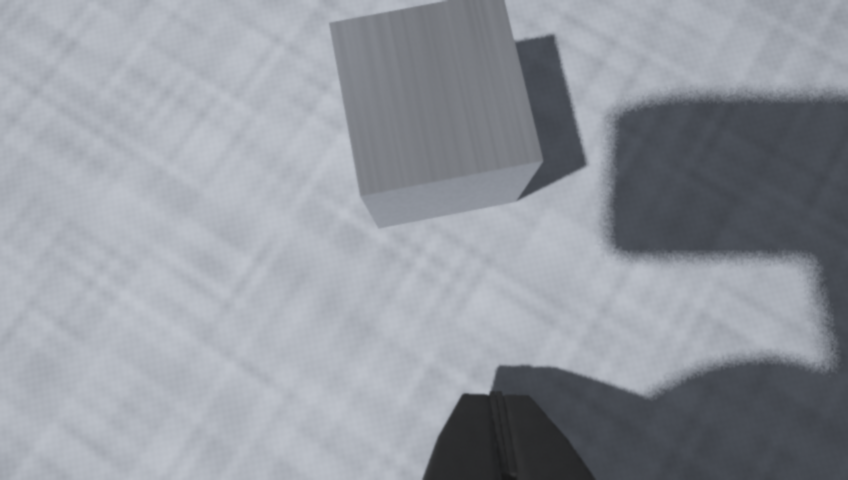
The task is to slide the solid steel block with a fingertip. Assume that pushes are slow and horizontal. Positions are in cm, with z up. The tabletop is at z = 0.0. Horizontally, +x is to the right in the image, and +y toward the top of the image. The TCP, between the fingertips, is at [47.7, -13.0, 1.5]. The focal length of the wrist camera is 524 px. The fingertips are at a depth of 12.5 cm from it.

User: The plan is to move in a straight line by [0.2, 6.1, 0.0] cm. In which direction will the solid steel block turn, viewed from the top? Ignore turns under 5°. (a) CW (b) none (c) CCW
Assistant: c

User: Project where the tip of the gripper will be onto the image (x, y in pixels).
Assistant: [497, 173]

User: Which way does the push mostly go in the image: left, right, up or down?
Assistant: up

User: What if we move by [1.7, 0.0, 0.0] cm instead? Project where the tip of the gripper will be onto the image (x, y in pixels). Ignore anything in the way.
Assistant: [564, 421]

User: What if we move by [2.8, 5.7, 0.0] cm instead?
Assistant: [598, 186]
